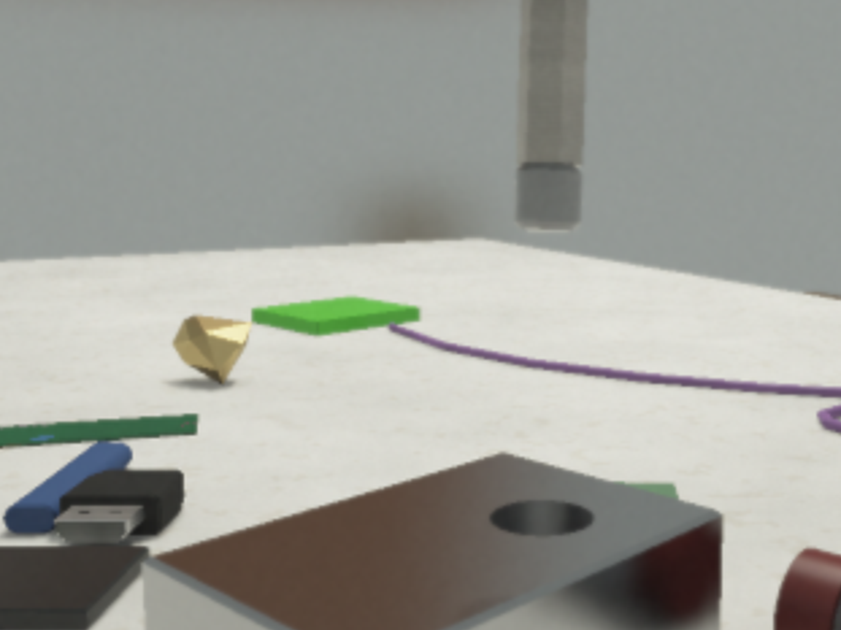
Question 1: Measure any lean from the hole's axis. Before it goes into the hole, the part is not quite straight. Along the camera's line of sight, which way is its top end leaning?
Away from the camera
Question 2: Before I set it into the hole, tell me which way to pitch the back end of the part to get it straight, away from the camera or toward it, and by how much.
Toward the camera by 7°
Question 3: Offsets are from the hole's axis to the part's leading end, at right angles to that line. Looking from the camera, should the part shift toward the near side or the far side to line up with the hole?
Far side
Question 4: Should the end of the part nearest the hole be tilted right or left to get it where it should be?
right
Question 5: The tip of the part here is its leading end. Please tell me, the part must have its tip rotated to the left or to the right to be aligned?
To the right.
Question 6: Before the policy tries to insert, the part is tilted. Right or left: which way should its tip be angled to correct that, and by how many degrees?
Right, 2 degrees
